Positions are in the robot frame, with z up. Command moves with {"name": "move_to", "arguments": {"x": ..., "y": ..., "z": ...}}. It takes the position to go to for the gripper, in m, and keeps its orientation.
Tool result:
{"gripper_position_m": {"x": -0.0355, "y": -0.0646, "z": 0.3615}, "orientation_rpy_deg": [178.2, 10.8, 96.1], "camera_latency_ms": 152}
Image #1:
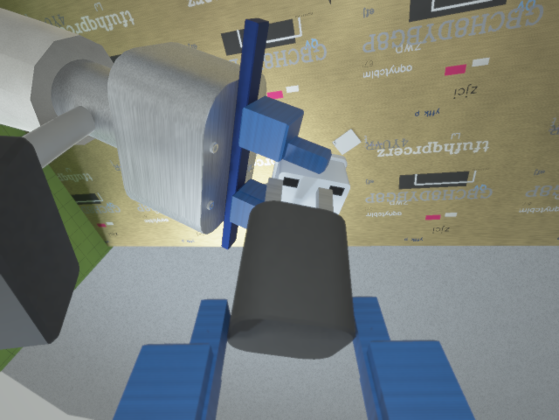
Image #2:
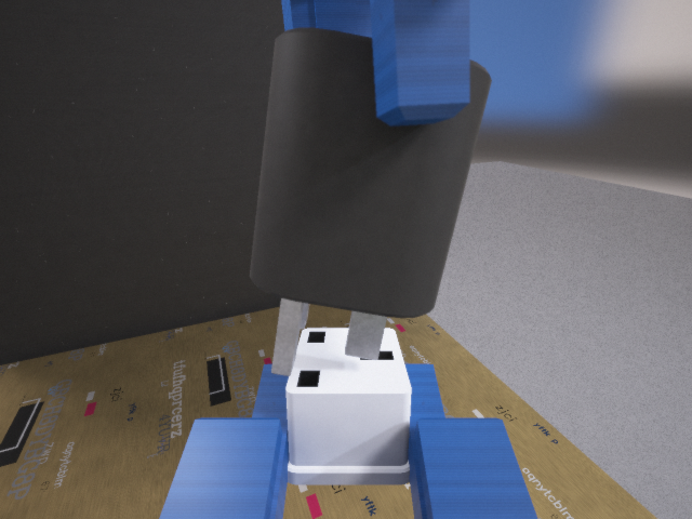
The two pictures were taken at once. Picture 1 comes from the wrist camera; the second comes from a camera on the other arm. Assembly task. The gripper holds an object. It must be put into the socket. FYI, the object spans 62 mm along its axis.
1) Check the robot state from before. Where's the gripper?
{"x": -0.0355, "y": -0.0646, "z": 0.3615}
